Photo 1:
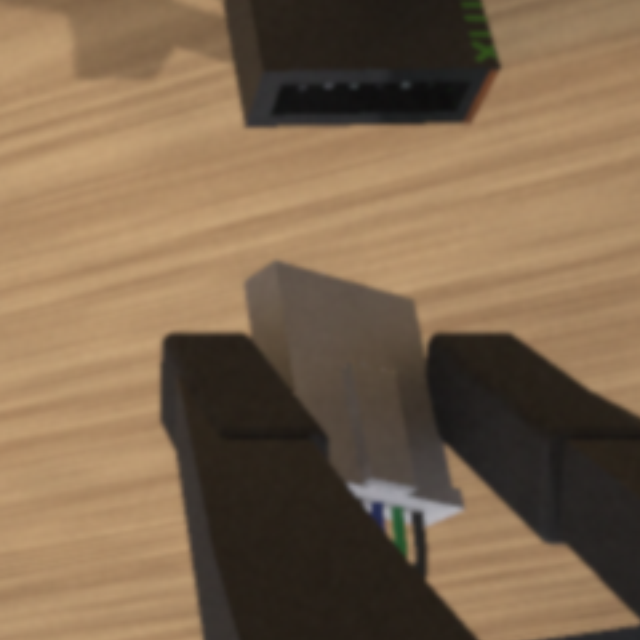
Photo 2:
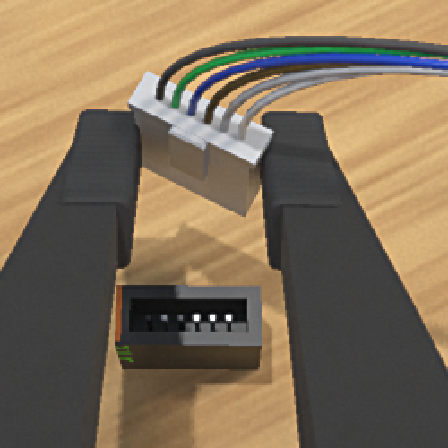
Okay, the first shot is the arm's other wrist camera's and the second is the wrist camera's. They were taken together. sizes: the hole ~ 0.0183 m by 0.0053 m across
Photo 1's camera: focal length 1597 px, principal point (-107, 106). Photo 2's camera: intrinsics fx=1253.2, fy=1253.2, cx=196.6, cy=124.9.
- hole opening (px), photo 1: (369, 98)
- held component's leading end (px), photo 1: (329, 288)
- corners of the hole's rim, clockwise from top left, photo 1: (280, 84), (472, 80), (456, 112), (270, 115)
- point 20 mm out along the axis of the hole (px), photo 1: (412, 282)
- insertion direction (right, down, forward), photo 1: [-0.02, -0.82, 0.57]
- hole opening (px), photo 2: (188, 314)
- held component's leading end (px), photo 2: (199, 178)
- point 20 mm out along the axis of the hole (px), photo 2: (184, 275)
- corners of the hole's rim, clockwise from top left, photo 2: (129, 298), (247, 298), (247, 332), (128, 331)
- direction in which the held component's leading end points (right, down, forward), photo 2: [0.00, 0.41, 0.91]
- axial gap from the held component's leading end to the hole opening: 10.8 mm
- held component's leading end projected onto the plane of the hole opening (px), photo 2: (200, 204)
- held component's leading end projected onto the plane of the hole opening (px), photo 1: (311, 197)
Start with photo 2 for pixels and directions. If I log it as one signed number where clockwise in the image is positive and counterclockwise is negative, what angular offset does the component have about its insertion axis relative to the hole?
27.5°
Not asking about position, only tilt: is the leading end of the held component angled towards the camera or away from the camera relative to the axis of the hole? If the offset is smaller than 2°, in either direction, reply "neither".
neither
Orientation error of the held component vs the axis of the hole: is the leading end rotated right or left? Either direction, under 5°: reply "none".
none
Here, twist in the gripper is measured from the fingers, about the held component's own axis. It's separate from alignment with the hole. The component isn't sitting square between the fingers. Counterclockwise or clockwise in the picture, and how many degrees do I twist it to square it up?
Counterclockwise, 27.5°
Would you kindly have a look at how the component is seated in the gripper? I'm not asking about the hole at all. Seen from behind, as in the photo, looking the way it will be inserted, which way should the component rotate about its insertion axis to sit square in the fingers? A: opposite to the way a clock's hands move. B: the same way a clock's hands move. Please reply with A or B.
A
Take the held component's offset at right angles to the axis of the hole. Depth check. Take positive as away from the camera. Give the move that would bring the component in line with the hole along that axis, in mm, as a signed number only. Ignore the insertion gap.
-18.1
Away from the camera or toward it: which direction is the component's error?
Away from the camera.
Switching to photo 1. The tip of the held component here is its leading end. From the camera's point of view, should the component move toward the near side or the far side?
Toward the near side.
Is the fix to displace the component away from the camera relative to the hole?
No
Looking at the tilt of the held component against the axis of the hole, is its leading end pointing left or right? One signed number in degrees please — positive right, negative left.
+1.1
